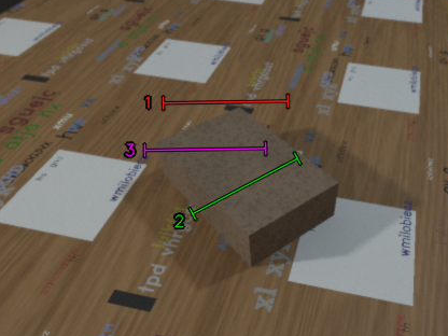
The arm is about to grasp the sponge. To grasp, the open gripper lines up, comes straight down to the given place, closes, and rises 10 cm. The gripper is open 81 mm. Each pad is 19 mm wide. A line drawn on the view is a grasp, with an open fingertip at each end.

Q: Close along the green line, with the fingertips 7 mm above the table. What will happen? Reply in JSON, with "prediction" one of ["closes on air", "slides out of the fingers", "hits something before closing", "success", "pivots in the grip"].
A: {"prediction": "success"}
